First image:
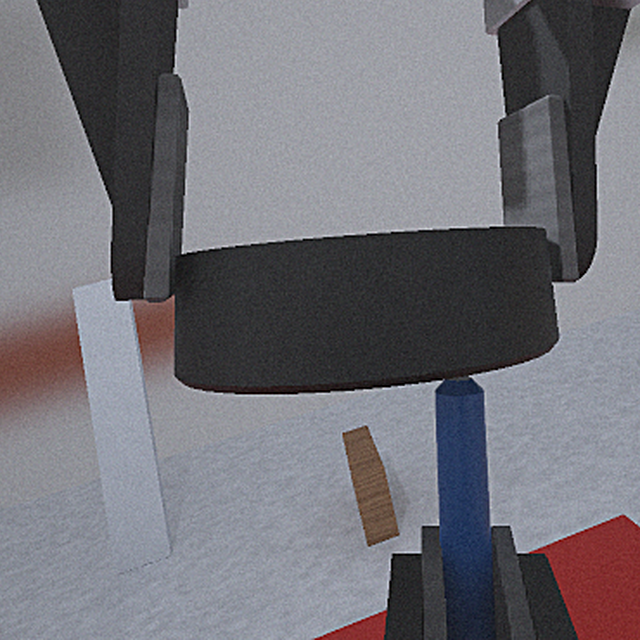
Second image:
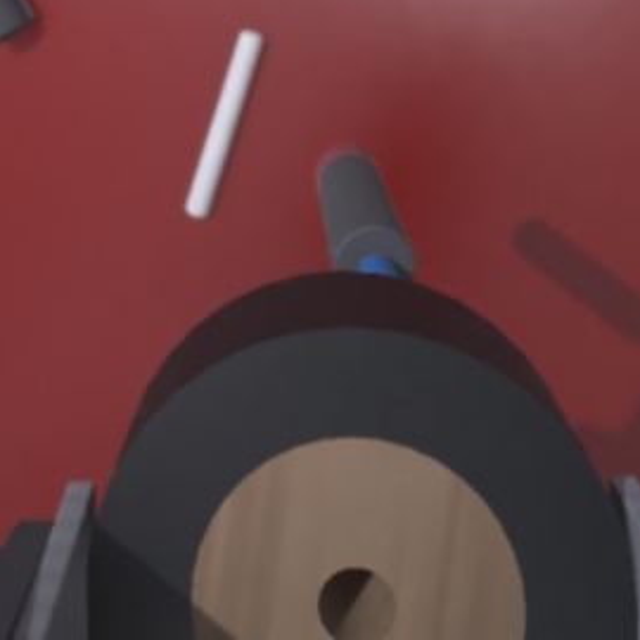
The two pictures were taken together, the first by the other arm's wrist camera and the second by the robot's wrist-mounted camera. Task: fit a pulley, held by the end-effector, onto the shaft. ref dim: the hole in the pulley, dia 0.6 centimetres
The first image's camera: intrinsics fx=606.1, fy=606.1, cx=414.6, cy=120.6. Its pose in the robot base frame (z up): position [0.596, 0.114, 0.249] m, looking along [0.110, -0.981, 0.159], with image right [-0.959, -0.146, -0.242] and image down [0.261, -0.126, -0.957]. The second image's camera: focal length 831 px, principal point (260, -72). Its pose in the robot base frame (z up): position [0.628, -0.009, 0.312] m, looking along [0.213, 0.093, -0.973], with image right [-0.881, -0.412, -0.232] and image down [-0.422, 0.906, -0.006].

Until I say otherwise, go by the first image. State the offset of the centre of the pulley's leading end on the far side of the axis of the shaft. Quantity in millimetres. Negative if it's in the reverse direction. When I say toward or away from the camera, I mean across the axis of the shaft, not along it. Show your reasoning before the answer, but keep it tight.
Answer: The first image: leading end at (372, 355), shaft at (458, 378)
The second image: leading end at (348, 500), shaft at (446, 503)
Let g be the gap along the axis, d the offset away from the first image's camera, and s the offset to the right in the first image
s ≈ -9.9 mm
In the first image it looks 2.6 mm out along the axis: 0.98 g + 0.18 d + 0.01 s = 2.6
In the second image it looks -2.3 mm out along the axis: 0.59 g - 0.68 d + 0.44 s = -2.3
Solving: g = 2.9 mm, d = -0.5 mm
=> -0.5
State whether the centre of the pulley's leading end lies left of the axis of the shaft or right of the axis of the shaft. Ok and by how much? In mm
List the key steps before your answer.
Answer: Leading end at (372, 355), shaft at (458, 378)
Gap along the axis ≈ 2.8 mm
Pushed straight on, it lands at (372, 382)
Its miss has a component of 86.3 px left
Scale that way ≈ 8.72 px/mm
Offset = 86.3 / 8.72 = 9.9 mm
=> 9.9 mm left
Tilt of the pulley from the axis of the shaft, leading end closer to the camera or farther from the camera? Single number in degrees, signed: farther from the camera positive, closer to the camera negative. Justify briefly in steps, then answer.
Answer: If it were straight, the pulley would be seen about 81° from end-on
It's seen about 83° from end-on
Its back end leans 83 - 81 = 2° farther from the camera, so its leading end points closer to the camera
=> -2
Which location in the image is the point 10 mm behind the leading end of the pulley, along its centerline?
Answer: (367, 266)
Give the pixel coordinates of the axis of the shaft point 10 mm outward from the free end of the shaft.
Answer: (454, 288)
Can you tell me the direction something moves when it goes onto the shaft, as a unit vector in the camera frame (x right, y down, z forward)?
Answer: [0.03, 0.98, -0.22]
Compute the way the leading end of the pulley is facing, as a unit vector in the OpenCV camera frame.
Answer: [0.08, 0.97, -0.24]
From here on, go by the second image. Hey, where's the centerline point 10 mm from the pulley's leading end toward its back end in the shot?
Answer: (354, 582)
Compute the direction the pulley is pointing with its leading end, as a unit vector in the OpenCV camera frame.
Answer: [0.05, 0.03, 1.00]
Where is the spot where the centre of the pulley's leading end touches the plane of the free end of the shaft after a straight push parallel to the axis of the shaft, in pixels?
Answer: (345, 479)
